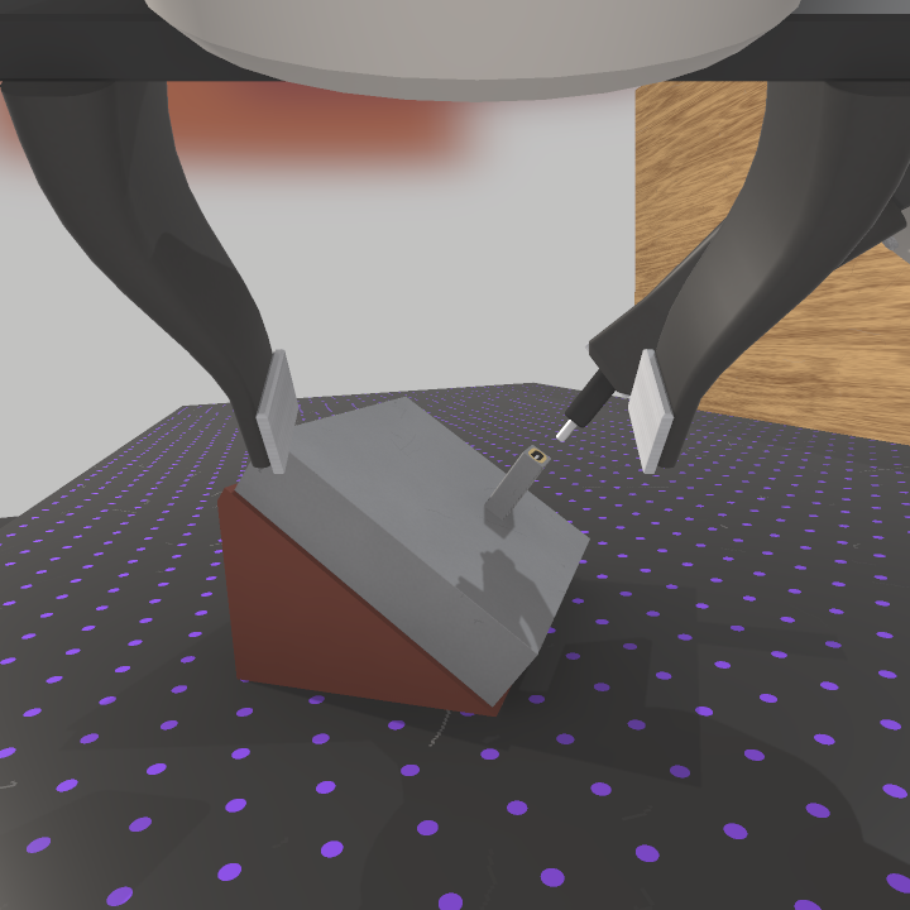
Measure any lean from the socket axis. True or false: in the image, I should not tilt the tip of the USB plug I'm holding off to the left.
True

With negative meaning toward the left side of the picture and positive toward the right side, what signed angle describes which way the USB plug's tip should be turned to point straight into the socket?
+2°

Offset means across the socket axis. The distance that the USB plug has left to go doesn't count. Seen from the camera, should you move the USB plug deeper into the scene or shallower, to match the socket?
Deeper

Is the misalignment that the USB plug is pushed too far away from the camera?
No

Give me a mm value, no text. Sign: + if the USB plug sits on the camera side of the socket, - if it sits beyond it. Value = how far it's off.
11
